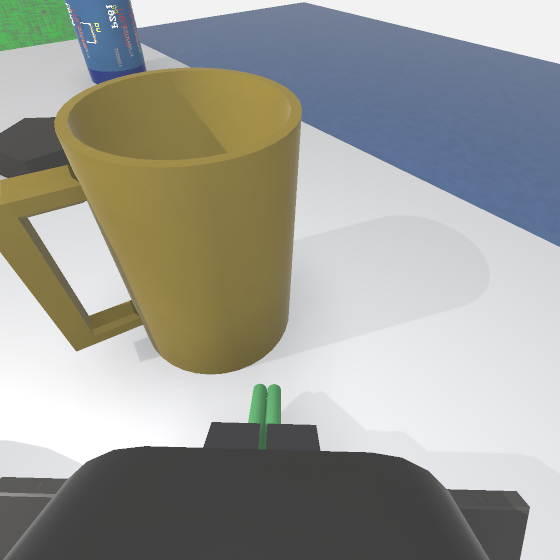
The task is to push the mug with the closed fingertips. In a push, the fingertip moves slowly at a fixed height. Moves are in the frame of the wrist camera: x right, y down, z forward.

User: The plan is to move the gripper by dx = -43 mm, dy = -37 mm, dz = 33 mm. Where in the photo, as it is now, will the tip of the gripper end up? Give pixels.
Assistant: (183, 310)

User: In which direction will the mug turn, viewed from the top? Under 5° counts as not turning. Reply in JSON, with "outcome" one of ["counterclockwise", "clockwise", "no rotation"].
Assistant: {"outcome": "clockwise"}
